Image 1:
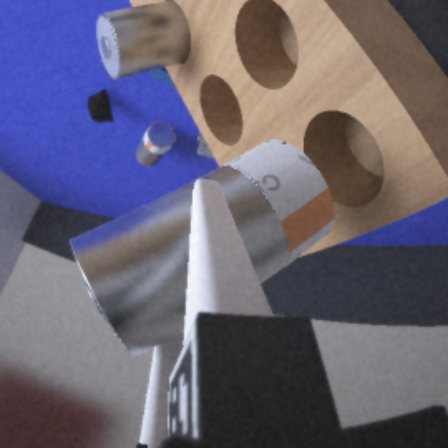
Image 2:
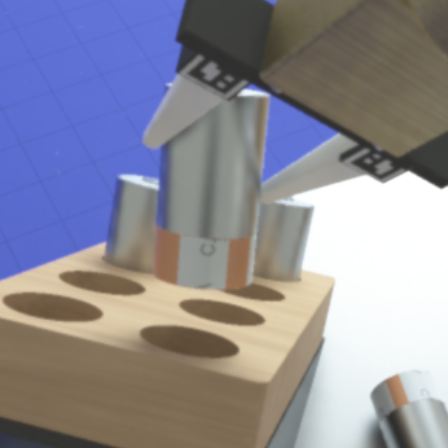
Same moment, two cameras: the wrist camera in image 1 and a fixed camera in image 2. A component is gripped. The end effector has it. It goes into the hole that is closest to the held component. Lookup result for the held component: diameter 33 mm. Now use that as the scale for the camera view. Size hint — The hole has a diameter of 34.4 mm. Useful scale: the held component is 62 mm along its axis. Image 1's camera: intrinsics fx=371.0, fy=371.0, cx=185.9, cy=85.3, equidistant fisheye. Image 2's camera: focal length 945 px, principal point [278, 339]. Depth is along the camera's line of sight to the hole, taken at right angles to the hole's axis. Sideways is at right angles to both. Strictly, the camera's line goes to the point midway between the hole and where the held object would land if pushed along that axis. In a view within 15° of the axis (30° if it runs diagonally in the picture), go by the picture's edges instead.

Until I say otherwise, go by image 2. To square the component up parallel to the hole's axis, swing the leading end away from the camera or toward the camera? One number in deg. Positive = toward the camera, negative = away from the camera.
+2
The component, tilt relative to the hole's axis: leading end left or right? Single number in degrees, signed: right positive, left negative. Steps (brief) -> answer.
Leading end at [202, 277]
50 mm back along its center line: [214, 124]
If it were straight, that would be at [231, 126]
The difference has a component of 16.5 px left
At about 3.16 px/mm, that's 16.5 / 3.16 = 5.2 mm
Its back end leans asin(5.2 / 50) = 6° that way, so its leading end points right
So: +6
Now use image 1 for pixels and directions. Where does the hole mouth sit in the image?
[340, 160]
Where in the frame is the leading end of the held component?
[293, 190]
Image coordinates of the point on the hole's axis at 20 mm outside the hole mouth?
[298, 185]
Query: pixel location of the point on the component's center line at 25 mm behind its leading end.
[223, 234]
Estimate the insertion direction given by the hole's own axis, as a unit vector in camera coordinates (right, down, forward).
[0.86, -0.26, 0.45]
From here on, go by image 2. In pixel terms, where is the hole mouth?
[190, 340]
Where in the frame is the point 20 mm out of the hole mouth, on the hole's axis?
[200, 284]
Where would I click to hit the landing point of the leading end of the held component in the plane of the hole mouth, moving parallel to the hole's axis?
[190, 341]
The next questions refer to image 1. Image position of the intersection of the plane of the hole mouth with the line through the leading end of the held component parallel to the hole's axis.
[341, 161]
